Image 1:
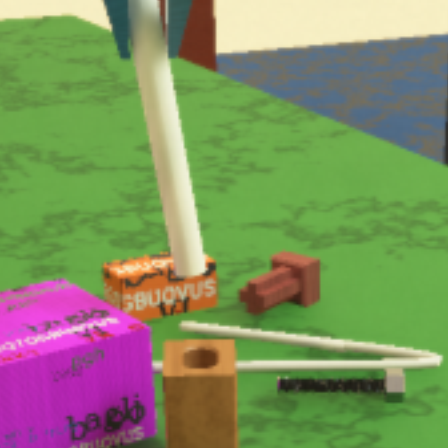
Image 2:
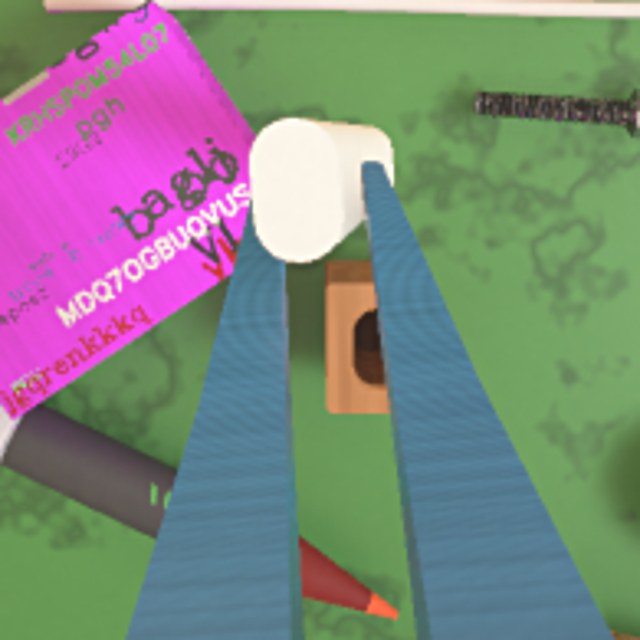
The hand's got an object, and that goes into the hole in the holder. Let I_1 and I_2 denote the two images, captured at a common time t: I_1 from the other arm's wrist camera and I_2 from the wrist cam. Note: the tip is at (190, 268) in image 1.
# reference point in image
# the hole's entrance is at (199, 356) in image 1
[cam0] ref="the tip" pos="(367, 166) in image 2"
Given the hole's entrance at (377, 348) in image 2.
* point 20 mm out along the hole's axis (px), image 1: (196, 287)
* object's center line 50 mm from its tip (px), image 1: (157, 94)
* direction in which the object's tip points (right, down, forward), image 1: [0.13, 0.86, 0.49]
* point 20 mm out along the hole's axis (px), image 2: (384, 372)
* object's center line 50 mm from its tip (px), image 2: (334, 177)
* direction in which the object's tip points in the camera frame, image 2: [0.16, 0.00, 0.99]
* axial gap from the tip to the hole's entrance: 13 mm
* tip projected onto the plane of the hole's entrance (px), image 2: (364, 163)
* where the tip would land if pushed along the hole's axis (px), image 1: (192, 310)
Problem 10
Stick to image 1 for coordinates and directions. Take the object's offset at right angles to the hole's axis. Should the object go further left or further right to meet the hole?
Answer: right
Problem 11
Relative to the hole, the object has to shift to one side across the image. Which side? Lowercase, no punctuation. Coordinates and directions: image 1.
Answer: right
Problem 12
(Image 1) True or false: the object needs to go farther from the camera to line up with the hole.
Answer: False
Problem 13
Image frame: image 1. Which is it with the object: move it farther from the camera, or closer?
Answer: Move it closer to the camera, 35 mm.
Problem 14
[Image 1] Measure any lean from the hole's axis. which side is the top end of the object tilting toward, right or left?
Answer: left
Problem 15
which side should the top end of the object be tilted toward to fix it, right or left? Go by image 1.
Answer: right
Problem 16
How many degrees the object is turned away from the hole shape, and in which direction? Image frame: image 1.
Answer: 5° counterclockwise
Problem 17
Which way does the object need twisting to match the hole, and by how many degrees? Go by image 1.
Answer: Clockwise, 5°
